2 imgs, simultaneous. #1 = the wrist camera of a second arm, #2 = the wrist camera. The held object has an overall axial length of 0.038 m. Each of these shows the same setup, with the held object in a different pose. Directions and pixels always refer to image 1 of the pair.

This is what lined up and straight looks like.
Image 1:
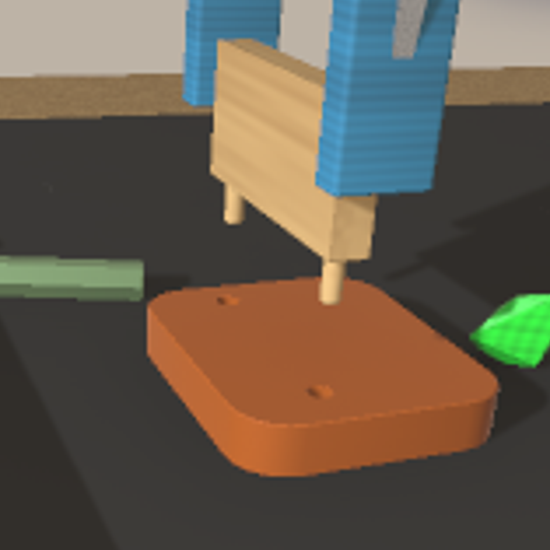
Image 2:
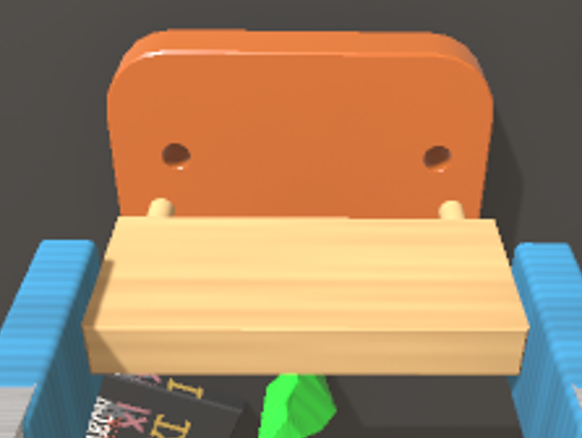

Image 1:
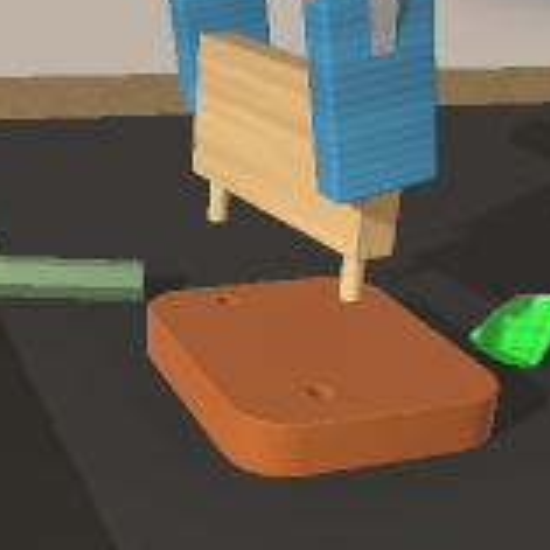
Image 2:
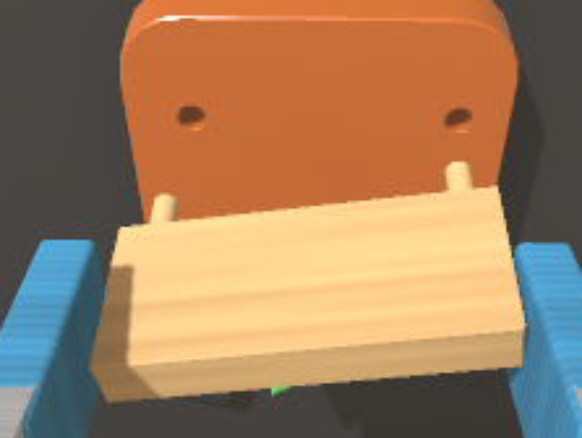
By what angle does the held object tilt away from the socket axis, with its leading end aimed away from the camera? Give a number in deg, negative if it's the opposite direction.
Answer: 1

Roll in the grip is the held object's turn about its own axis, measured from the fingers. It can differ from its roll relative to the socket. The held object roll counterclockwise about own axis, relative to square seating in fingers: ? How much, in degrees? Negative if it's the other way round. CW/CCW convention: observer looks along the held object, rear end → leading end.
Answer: 9

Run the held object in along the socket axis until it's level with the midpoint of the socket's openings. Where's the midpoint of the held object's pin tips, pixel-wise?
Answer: (270, 348)
